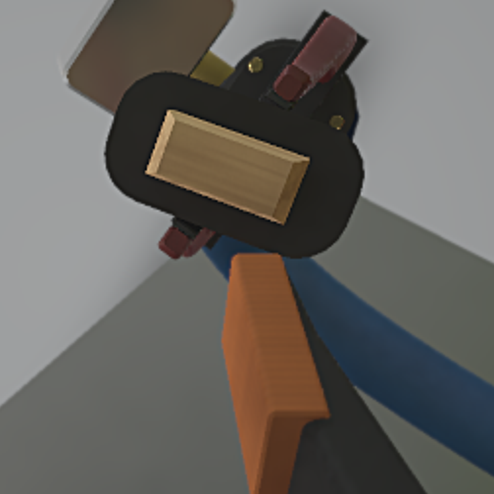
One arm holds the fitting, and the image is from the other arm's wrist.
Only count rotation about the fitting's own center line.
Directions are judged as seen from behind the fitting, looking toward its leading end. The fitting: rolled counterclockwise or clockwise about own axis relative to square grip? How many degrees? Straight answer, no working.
16° clockwise

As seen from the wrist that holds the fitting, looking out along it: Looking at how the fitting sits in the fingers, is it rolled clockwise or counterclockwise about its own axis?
clockwise

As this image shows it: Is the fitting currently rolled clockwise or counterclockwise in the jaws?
counterclockwise

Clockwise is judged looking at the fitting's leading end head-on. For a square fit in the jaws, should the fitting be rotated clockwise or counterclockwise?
clockwise
